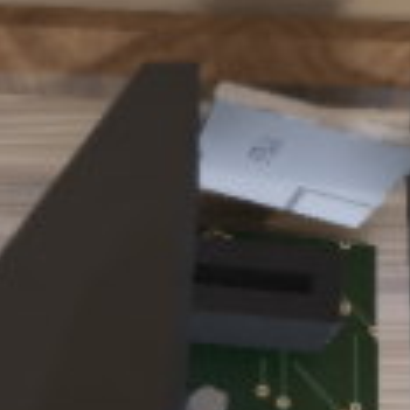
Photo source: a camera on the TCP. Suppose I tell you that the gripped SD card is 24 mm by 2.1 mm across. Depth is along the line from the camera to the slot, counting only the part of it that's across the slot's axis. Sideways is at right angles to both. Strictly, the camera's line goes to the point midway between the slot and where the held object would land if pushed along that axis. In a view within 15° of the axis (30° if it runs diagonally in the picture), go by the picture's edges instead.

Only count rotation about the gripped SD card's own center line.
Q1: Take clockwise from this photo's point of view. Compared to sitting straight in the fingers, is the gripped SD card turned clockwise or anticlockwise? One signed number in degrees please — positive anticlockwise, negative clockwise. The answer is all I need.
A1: -10
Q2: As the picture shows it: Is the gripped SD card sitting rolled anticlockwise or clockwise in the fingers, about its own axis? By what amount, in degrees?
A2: clockwise, 10°
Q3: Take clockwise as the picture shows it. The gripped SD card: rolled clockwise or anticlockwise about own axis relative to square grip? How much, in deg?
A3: clockwise, 10°
